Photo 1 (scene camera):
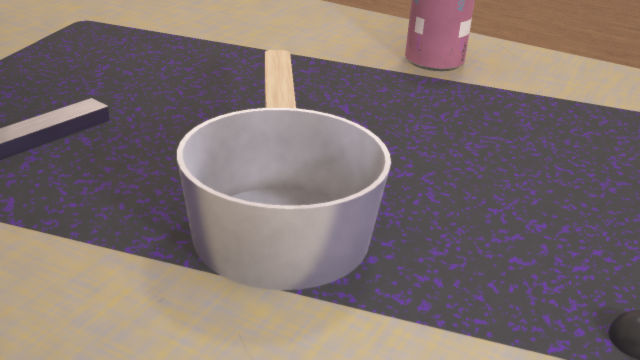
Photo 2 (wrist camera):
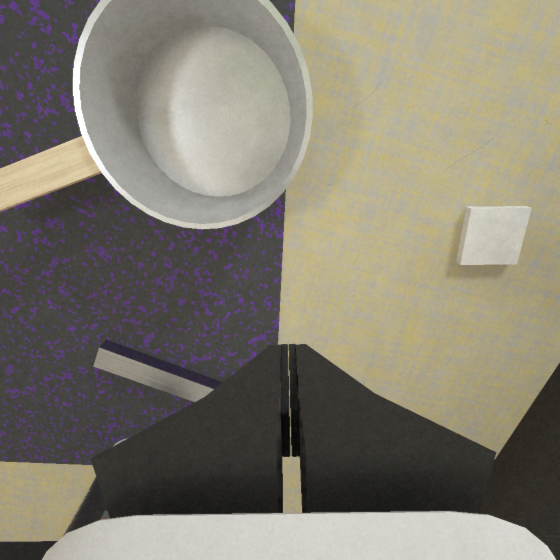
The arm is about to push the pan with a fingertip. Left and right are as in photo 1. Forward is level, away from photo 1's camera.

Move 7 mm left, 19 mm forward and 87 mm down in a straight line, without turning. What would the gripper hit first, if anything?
Nothing
